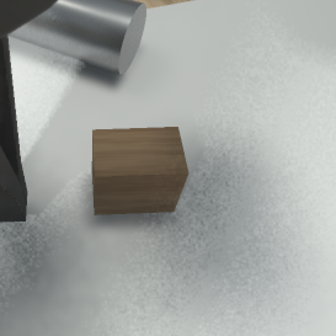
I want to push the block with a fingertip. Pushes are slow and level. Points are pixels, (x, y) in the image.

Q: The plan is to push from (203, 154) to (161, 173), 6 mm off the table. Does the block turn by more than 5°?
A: No.
